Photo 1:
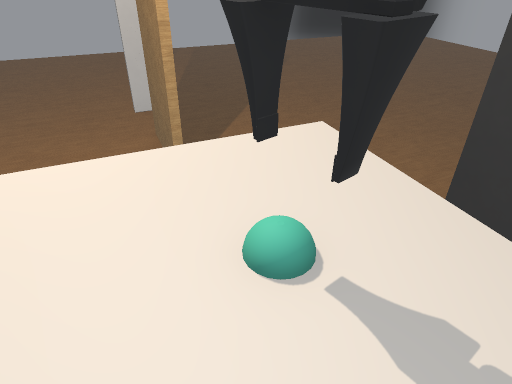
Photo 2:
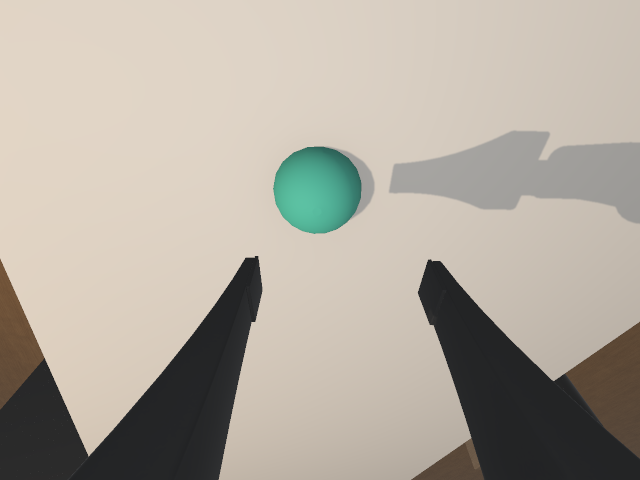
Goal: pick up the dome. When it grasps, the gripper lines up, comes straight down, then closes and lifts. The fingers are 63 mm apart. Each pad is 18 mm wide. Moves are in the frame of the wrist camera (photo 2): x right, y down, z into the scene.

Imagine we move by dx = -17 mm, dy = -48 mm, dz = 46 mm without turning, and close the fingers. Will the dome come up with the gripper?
No
